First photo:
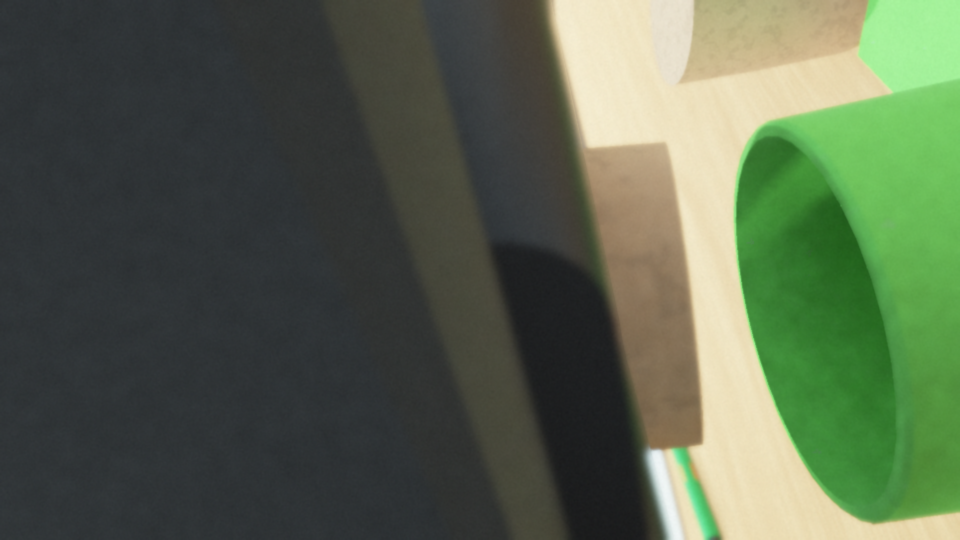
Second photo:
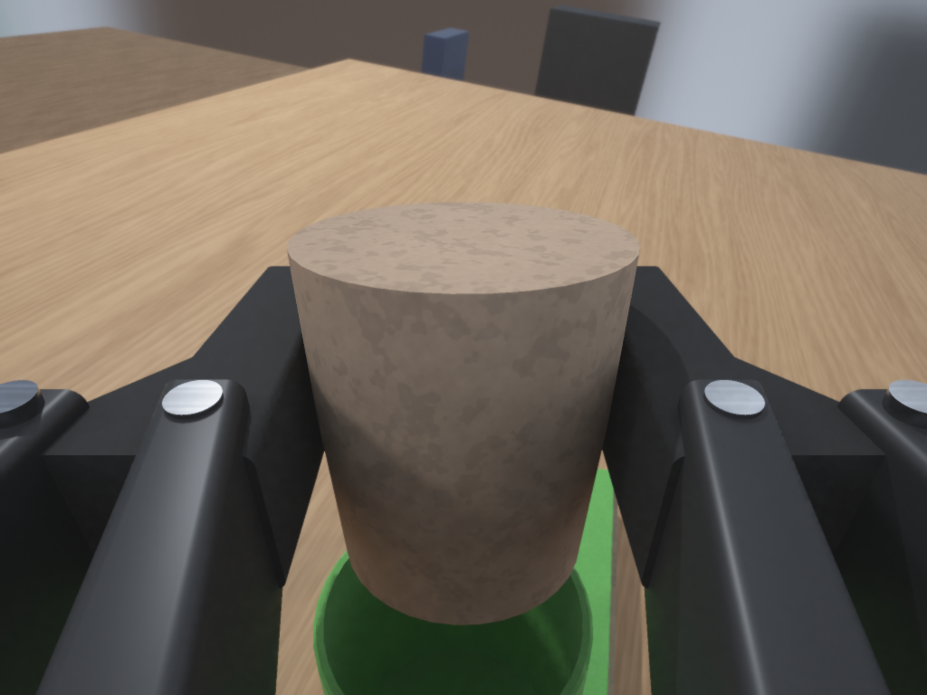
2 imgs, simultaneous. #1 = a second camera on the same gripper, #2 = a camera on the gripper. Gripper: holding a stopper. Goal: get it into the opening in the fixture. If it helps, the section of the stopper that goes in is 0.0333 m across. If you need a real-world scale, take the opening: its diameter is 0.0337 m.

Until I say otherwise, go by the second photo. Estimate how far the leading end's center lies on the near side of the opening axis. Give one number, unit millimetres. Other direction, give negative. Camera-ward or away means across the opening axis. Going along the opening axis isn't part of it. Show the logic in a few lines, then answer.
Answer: The second photo: leading end at [463, 528], opening at [453, 606]
The first photo: leading end at [681, 291], opening at [796, 316]
Let g be the gap along the axis, d the offset away from the second photo's camera, and s the offset to the right in the second photo
s ≈ 1.4 mm
In the second photo it looks 9.3 mm out along the axis: 0.55 g + 0.83 d - 0.01 s = 9.3
In the first photo it looks 9.6 mm out along the axis: 0.95 g + 0.23 d - 0.2 s = 9.6
Solving: g = 9.2 mm, d = 5.2 mm
Answer: -5.2
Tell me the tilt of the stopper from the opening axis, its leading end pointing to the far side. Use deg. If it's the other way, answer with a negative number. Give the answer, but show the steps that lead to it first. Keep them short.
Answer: If it were straight, the stopper would be seen about 40° from end-on
It's seen about 48° from end-on
Its back end leans 48 - 40 = 8° to the far side, so its leading end points to the near side
Answer: -8
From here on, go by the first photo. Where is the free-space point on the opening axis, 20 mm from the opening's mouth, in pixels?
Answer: [582, 354]
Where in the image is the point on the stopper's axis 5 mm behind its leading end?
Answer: [630, 296]
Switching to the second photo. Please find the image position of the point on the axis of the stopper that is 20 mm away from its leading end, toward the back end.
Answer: [463, 394]
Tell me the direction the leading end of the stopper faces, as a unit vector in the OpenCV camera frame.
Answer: [0.00, 0.91, 0.42]
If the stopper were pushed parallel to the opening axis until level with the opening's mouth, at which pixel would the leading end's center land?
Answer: [463, 572]
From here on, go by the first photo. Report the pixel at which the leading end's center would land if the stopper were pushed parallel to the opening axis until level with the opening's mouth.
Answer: [774, 273]
